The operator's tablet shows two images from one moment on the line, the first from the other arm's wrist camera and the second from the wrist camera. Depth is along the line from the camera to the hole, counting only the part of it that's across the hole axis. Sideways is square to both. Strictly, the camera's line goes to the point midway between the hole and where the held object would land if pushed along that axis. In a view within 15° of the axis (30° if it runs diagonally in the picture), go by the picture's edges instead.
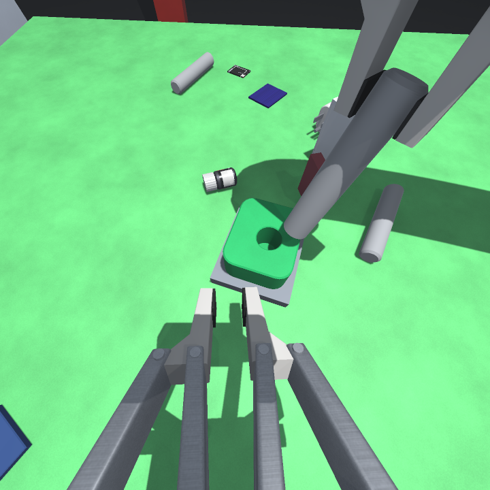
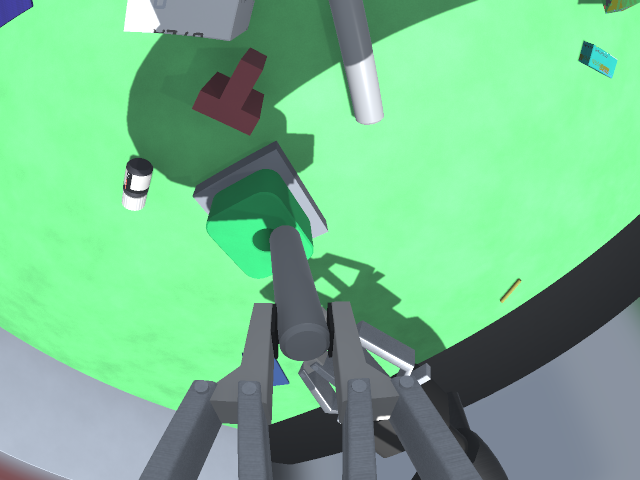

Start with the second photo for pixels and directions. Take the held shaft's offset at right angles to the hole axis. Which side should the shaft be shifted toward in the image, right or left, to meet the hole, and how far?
Left, 11.2 mm
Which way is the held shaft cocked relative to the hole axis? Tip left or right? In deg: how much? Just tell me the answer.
left, 3°
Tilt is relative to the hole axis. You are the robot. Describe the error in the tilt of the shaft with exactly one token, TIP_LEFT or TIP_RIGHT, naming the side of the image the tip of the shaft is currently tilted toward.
TIP_LEFT
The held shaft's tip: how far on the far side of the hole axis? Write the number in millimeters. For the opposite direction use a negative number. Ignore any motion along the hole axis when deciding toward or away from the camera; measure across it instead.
-13.0
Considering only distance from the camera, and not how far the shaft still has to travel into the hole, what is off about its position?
It is too close to the camera
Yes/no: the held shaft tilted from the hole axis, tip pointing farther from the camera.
yes
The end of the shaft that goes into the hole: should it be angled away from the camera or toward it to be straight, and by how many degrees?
Toward the camera, 16°
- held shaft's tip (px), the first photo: [294, 230]
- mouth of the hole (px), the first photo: [269, 237]
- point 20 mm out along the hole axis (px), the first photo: [273, 224]
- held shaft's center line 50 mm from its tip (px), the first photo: [335, 176]
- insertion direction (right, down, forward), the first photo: [-0.01, 0.43, 0.90]
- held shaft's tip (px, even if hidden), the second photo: [284, 238]
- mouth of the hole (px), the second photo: [267, 241]
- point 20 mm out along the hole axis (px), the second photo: [267, 261]
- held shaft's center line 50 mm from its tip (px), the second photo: [292, 280]
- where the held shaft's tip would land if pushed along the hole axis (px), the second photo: [284, 226]
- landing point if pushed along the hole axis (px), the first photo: [290, 238]
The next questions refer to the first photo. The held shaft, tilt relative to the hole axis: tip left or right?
left
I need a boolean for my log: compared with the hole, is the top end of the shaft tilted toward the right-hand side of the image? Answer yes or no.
yes
